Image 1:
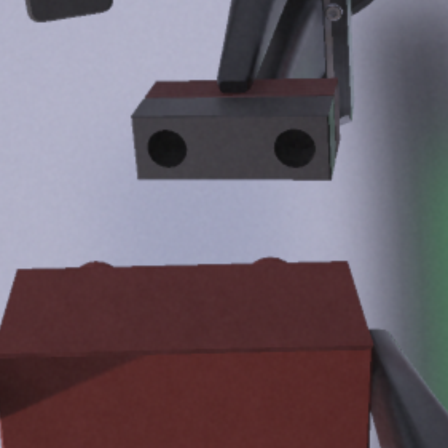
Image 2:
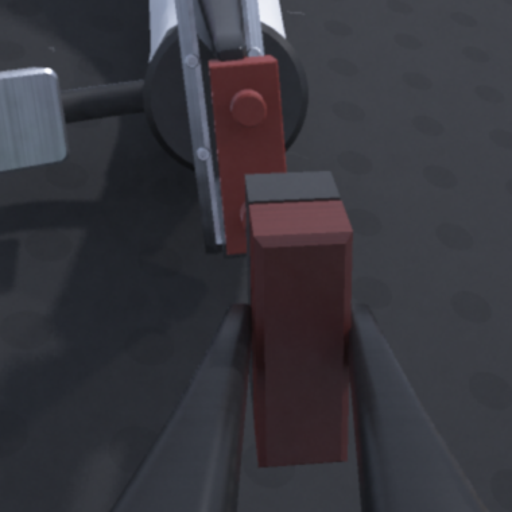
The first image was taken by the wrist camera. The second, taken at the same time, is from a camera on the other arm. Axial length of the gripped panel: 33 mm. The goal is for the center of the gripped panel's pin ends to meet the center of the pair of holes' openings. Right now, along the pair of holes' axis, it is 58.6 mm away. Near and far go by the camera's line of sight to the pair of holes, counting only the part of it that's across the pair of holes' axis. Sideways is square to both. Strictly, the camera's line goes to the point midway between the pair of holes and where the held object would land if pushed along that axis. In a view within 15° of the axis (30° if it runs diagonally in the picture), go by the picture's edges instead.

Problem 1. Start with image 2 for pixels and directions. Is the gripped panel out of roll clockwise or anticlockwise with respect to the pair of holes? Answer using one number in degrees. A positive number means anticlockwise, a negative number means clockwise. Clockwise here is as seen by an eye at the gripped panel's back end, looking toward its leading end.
-3
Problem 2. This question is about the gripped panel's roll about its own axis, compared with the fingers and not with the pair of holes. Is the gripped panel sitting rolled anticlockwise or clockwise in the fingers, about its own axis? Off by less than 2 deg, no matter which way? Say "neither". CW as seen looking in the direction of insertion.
neither
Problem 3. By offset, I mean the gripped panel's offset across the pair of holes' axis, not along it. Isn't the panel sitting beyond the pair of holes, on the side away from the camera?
Yes
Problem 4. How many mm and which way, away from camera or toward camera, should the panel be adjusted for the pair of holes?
3 mm toward the camera.
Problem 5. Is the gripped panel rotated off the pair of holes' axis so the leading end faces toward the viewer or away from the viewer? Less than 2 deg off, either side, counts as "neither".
toward
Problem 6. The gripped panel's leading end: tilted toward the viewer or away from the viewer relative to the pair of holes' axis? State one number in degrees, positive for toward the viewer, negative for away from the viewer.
12
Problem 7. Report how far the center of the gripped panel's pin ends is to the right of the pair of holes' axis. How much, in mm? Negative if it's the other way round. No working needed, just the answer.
-2
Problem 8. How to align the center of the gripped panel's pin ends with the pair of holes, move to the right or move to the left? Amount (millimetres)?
right, 2 mm
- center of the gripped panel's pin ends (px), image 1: (183, 281)
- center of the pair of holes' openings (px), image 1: (230, 148)
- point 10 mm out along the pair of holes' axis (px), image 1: (221, 168)
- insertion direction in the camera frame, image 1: [0.21, -0.37, 0.91]
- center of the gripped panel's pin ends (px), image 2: (254, 166)
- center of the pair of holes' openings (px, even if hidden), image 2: (288, 280)
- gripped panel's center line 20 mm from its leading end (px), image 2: (249, 152)
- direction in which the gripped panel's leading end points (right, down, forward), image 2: [0.10, 0.17, -0.98]
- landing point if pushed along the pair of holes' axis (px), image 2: (276, 295)
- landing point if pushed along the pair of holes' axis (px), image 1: (243, 139)
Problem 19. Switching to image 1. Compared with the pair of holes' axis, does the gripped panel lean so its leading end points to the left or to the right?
left
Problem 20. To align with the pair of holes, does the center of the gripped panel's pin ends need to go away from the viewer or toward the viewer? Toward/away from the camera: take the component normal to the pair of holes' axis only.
away
